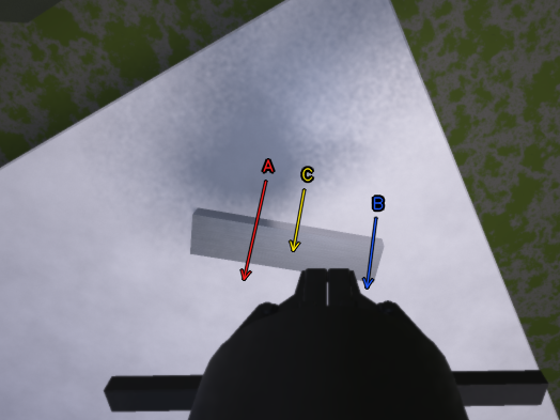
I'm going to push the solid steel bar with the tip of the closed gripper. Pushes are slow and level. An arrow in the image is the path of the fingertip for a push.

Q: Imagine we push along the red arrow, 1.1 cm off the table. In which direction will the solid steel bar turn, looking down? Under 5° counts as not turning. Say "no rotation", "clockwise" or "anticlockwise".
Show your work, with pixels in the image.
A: The push goes from (265, 181) to (244, 279).
In the image, it goes mostly down.
The center of mass is at (287, 246).
The push's line passes left of the center of mass.
Pushing down, left of the center of mass, turns it counterclockwise.
Answer: anticlockwise
